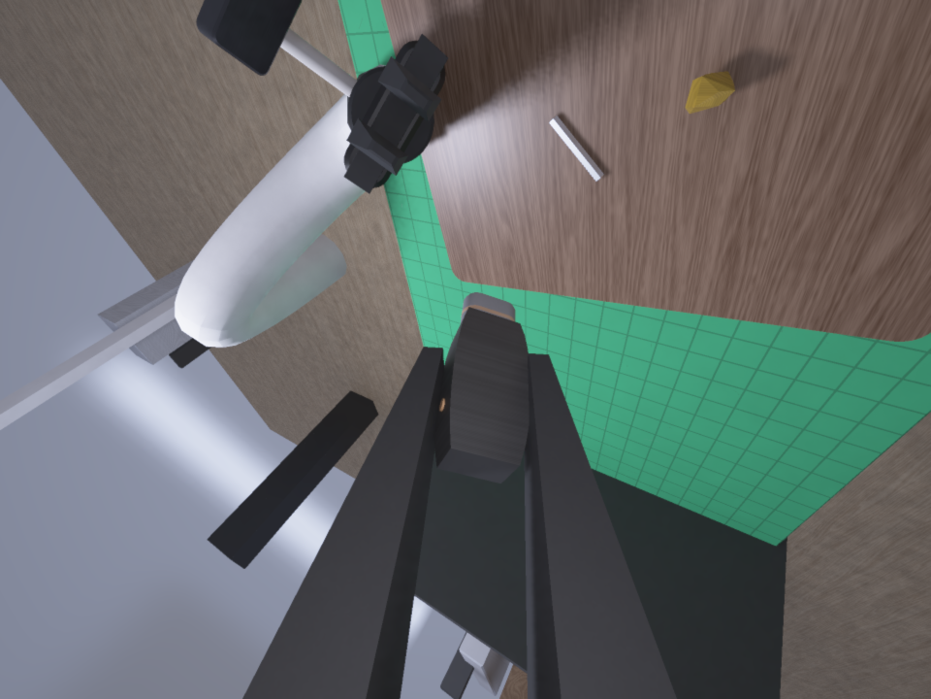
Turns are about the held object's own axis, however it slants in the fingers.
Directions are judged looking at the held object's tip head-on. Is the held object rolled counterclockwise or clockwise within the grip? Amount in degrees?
19° counterclockwise
